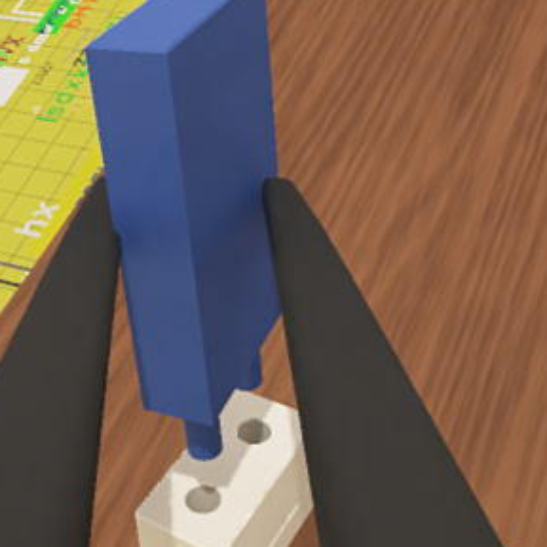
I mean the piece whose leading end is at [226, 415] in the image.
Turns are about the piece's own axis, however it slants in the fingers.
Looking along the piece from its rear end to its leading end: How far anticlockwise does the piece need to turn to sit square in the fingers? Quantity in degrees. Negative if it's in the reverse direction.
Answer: 25
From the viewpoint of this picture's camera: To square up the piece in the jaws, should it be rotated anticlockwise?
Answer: yes
